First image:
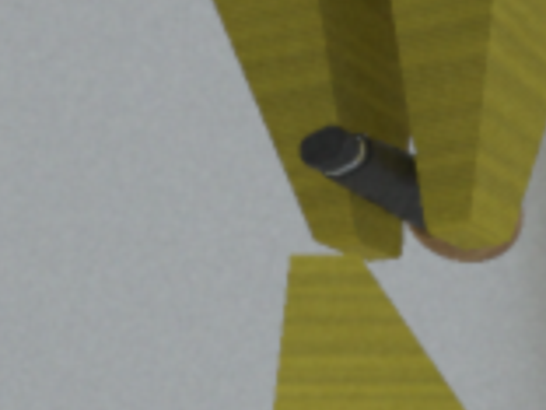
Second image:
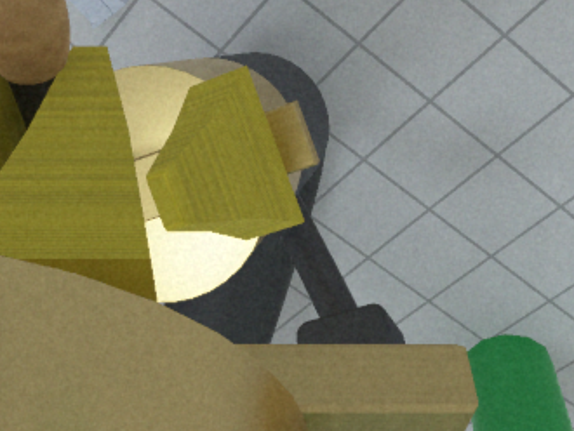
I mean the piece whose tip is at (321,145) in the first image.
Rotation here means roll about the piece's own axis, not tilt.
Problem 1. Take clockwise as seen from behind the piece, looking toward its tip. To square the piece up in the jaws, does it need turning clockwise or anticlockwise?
anticlockwise

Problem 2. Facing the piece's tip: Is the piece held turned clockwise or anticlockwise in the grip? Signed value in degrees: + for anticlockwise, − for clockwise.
18

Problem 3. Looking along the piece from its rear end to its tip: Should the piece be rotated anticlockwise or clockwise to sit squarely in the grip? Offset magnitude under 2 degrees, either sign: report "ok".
anticlockwise

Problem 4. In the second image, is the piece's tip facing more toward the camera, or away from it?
away
